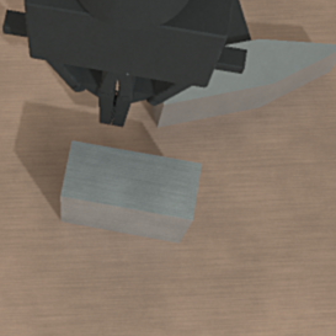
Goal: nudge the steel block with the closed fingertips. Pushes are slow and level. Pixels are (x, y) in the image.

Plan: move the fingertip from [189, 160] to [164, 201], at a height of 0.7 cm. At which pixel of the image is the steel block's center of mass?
[127, 194]

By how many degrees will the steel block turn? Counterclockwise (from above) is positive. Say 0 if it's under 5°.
-10
